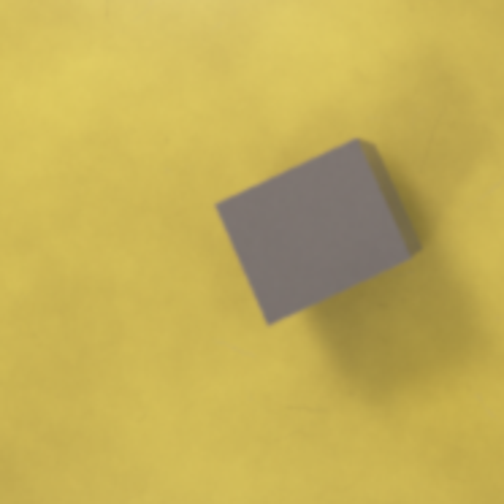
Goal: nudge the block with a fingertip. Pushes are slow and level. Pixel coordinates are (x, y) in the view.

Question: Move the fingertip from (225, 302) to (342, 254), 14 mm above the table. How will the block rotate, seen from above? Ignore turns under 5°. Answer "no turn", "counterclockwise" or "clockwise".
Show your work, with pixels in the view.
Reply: In the view, it goes mostly right.
The center of mass is at (325, 227). Projected to the push's height, it's at (331, 226).
The push's line passes below the center of mass.
Pushing right, below the center of mass, turns it counterclockwise.
Answer: counterclockwise
